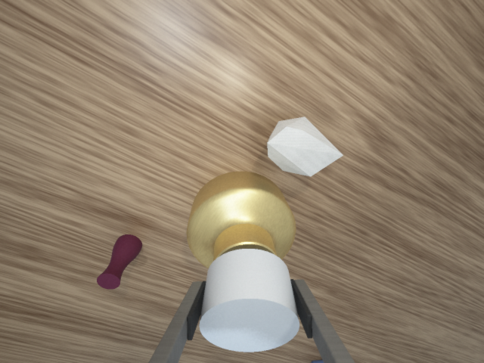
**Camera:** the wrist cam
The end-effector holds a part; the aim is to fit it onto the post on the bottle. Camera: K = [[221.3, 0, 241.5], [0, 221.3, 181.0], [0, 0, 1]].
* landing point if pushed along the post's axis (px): [246, 265]

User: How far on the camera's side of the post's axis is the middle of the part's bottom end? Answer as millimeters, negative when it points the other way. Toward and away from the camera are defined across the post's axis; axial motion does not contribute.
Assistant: +3.0

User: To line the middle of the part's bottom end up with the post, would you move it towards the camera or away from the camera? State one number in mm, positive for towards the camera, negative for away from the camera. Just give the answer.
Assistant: -3.0
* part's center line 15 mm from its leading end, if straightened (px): [251, 301]
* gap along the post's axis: 8.6 mm

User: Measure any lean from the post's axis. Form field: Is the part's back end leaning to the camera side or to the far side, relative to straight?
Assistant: The back end leans 5° to the far side.

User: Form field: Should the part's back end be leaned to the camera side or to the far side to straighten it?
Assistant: The back end should be leaned 5° to the camera side.
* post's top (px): [246, 269]
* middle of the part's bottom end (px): [248, 277]
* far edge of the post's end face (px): [249, 291]

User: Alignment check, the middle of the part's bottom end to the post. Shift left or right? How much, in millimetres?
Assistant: 0.3 mm left

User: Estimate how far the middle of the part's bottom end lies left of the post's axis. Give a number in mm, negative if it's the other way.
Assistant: -0.3
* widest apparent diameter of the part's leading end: 81 px
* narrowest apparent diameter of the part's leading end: 53 px
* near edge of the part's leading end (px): [244, 248]
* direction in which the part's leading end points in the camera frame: [0.00, -0.50, 0.86]
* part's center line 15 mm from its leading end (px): [248, 303]

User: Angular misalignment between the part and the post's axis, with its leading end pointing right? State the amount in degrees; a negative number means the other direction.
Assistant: +5

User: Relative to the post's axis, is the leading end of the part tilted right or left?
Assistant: right
